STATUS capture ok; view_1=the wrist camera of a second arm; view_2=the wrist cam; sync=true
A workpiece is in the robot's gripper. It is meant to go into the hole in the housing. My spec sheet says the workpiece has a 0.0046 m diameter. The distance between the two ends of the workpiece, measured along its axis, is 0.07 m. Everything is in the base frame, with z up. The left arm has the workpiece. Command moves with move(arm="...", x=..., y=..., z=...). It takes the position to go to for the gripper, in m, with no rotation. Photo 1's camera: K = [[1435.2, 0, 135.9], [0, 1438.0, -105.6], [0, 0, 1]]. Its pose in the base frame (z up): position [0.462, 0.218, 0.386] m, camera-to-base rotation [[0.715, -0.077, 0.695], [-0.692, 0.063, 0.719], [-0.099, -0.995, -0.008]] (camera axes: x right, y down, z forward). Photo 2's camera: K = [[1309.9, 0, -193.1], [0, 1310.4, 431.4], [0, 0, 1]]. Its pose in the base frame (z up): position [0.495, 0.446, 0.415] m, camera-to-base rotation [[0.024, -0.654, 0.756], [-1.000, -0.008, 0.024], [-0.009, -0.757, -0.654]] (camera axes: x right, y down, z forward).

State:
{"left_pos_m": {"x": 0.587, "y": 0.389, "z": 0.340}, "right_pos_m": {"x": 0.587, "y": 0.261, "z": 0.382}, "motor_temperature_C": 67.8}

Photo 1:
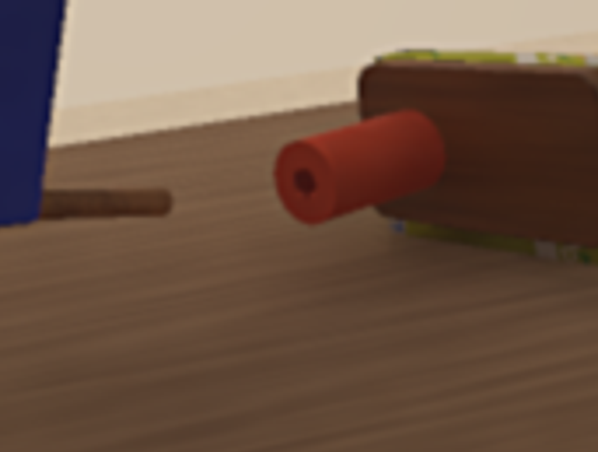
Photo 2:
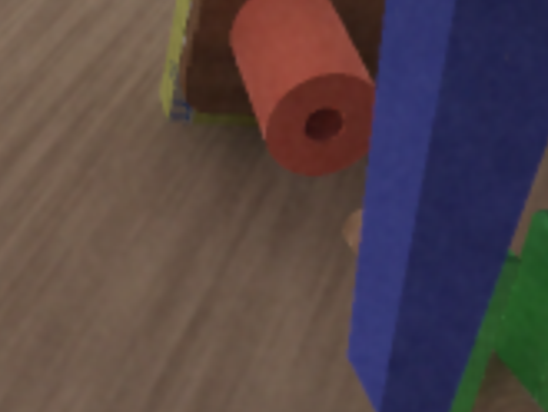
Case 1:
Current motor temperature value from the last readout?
67.8 C
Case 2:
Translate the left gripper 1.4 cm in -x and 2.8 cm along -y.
move(arm="left", x=0.573, y=0.361, z=0.340)
